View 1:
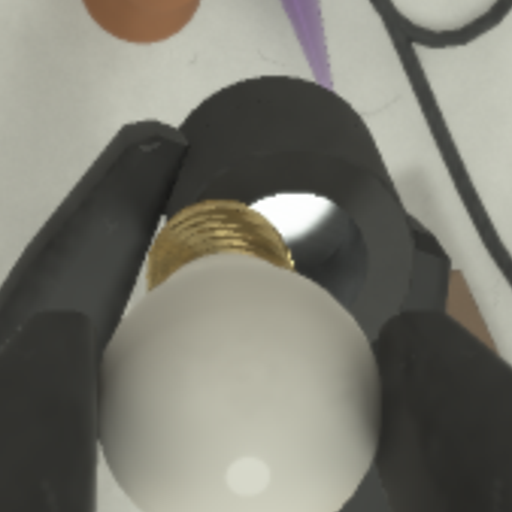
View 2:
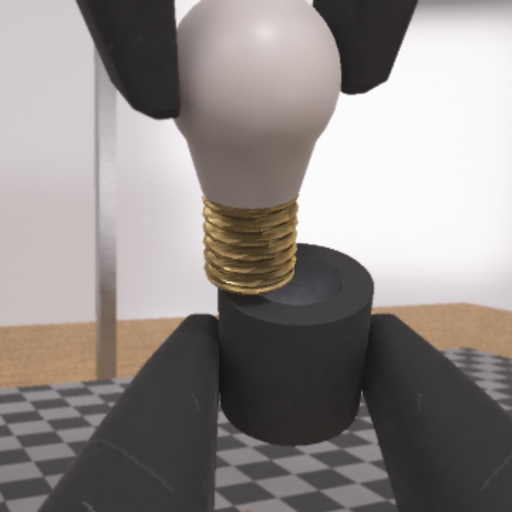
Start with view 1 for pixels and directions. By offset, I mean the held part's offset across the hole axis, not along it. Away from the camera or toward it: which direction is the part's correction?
Away from the camera.
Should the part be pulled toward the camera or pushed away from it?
pushed
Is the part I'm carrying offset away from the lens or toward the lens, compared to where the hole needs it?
It's offset toward the lens.
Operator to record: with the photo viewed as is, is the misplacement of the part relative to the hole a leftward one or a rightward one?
Leftward
